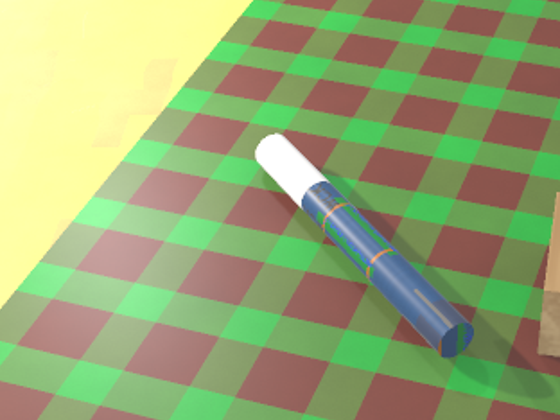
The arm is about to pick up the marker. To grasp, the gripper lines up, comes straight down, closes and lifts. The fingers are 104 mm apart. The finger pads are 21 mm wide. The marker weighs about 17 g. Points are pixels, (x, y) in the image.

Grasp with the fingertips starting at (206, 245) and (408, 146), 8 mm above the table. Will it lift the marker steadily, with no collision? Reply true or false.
true
